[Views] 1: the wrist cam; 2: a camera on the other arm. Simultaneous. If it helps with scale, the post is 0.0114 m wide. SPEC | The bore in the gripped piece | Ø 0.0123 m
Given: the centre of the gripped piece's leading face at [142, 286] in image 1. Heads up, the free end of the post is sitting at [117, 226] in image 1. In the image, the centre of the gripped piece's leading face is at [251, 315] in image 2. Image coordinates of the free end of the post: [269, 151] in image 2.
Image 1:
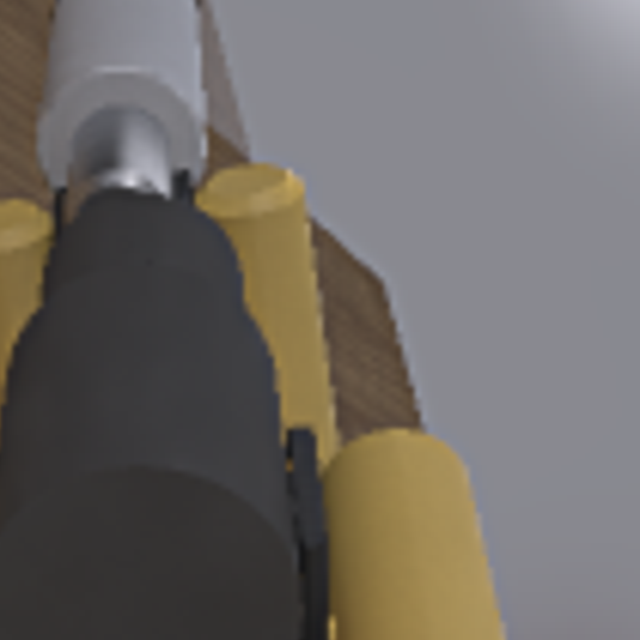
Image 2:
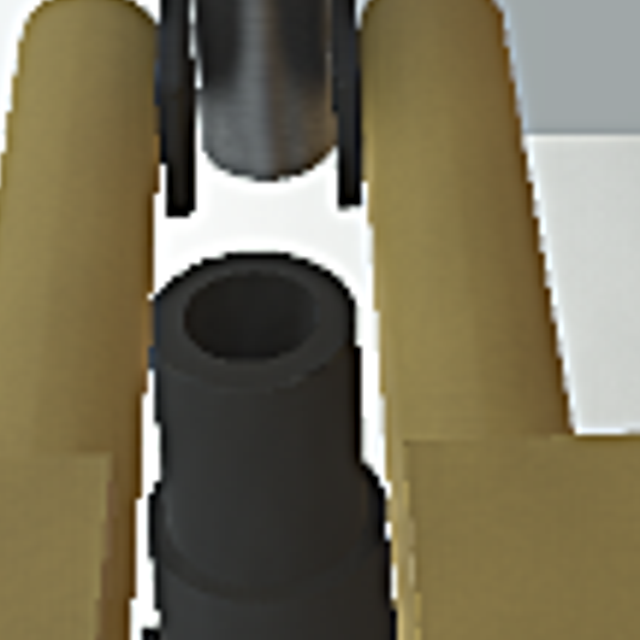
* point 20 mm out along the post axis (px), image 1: [115, 297]
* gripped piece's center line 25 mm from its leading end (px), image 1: [141, 390]
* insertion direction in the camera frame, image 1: [0.01, -0.44, 0.90]
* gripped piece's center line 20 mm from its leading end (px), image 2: [263, 474]
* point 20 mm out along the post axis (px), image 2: [281, 327]
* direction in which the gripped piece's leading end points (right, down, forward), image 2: [-0.07, -0.82, -0.57]
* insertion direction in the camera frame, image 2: [-0.07, -0.82, -0.57]
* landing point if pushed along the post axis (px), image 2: [238, 150]
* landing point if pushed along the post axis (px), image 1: [143, 220]
